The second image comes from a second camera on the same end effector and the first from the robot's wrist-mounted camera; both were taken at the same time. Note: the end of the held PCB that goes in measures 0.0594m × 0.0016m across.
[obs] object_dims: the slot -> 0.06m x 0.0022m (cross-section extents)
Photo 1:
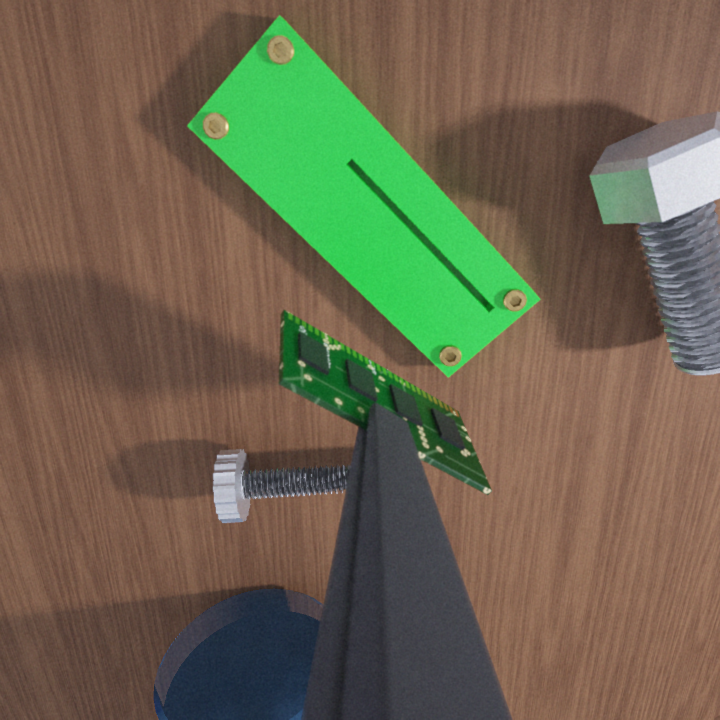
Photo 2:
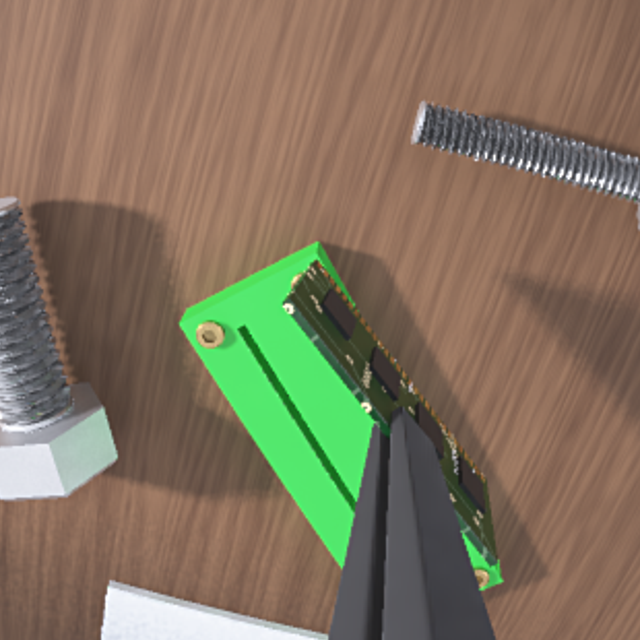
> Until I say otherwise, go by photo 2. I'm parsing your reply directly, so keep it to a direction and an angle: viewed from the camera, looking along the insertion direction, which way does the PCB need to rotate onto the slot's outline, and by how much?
clockwise 10°
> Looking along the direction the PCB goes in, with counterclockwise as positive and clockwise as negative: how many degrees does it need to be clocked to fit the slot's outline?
-10°
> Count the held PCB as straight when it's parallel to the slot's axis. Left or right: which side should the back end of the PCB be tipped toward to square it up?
Right
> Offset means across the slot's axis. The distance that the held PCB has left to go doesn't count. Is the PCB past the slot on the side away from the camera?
No
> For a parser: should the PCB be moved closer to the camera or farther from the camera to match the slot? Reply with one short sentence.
It should be moved farther from the camera.
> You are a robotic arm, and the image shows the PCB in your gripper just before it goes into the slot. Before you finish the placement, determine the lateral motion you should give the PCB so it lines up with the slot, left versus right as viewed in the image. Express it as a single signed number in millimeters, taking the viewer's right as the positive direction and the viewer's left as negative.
-20.9 mm
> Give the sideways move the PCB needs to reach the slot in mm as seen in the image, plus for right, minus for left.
-20.9 mm
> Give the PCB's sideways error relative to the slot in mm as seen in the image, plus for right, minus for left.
+20.9 mm
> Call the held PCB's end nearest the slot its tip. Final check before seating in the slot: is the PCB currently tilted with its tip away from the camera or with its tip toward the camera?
It is tilted with its tip 7° away from the camera.
